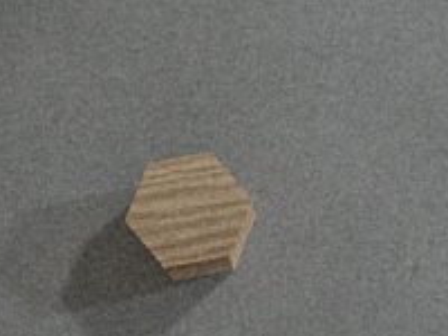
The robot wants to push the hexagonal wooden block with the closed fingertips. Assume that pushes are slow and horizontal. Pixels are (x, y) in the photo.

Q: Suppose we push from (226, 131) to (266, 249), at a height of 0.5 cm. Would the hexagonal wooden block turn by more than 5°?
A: Yes
